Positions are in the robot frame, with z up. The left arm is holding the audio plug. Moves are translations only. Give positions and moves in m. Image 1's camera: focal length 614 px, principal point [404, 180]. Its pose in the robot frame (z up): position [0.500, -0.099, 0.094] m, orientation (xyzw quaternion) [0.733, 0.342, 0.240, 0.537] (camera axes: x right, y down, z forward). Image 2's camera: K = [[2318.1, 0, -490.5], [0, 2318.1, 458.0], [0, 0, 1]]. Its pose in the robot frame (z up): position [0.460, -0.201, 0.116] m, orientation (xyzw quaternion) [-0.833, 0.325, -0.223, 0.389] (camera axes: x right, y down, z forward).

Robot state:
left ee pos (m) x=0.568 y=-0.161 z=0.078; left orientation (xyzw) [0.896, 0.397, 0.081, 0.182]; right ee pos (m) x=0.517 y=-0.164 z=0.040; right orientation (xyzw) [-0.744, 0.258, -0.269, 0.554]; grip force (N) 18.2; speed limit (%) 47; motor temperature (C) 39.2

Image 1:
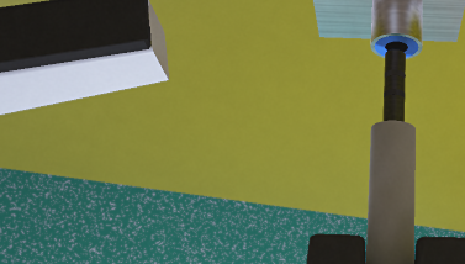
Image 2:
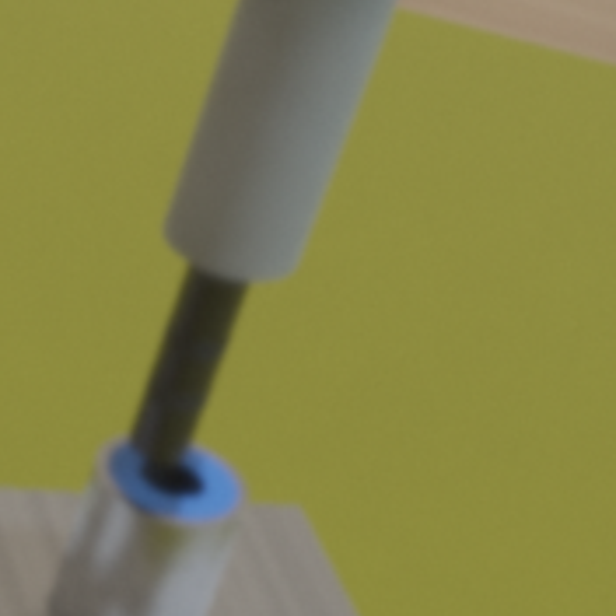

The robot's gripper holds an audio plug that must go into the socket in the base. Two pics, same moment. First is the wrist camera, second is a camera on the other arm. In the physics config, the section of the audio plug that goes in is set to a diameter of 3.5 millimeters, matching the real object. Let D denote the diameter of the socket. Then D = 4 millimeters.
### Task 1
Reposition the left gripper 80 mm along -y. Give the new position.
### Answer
x=0.568 y=-0.241 z=0.078
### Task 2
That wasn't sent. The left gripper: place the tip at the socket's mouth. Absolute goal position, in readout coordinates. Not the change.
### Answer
x=0.569 y=-0.162 z=0.076
